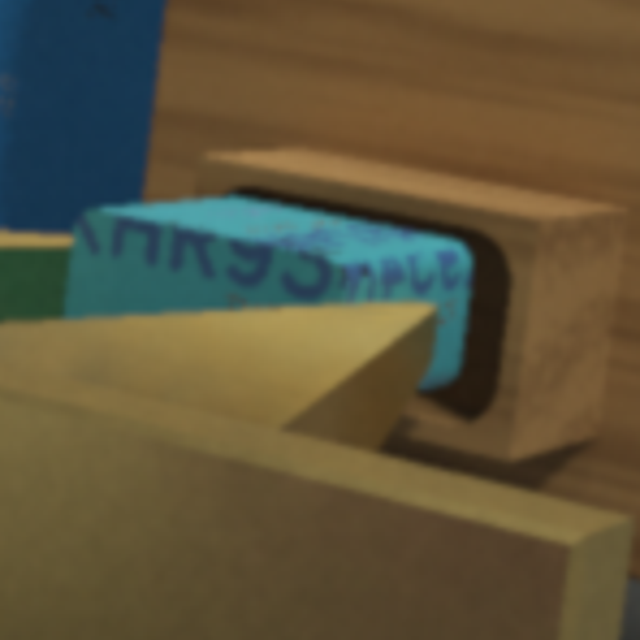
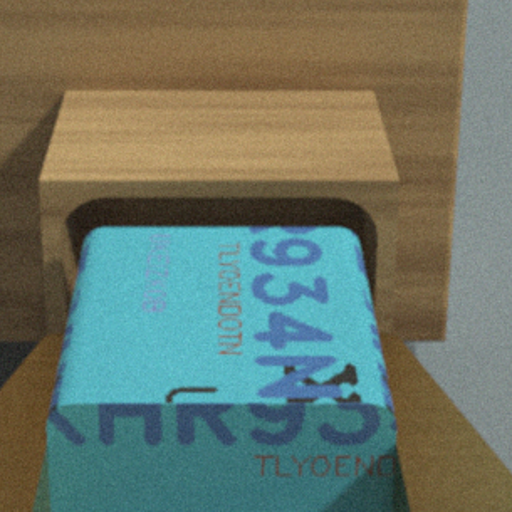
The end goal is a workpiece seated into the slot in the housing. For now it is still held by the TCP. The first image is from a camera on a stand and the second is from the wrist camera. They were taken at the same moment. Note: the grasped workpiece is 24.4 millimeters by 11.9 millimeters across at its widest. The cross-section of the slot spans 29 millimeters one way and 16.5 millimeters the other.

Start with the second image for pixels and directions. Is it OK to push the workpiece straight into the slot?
Yes. It's lined up and straight, so slide it straight in.
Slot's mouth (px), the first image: (348, 302)
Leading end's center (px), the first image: (333, 289)
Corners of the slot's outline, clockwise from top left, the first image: (213, 177), (518, 236), (492, 435), (190, 364)
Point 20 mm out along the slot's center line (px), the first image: (229, 321)
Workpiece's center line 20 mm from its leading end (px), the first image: (211, 307)
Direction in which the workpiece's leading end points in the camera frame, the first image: [0.56, 0.02, 0.83]
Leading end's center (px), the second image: (221, 285)
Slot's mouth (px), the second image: (219, 276)
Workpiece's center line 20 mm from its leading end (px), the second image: (221, 453)
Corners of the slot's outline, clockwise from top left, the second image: (59, 197), (379, 197), (372, 351), (66, 351)
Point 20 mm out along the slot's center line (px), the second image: (218, 434)
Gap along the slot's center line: 3.5 mm
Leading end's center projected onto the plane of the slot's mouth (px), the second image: (221, 262)
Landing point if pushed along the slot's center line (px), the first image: (352, 286)
